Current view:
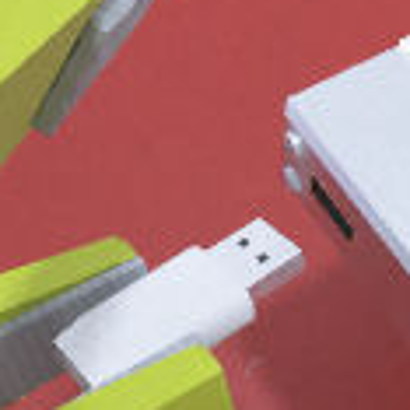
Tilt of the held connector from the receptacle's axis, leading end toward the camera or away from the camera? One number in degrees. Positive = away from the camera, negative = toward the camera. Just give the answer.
+5
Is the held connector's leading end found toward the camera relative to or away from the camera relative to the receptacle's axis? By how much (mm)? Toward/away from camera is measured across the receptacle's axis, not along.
3 mm away
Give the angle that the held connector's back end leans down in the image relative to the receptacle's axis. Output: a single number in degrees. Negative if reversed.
+5
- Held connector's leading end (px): (282, 242)
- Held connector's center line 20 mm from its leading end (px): (183, 307)
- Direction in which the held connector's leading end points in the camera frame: [0.76, -0.45, 0.46]
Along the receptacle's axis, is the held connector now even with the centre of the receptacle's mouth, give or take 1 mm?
No
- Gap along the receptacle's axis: 10 mm
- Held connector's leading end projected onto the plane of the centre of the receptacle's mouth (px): (330, 217)
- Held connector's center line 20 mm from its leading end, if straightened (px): (176, 299)
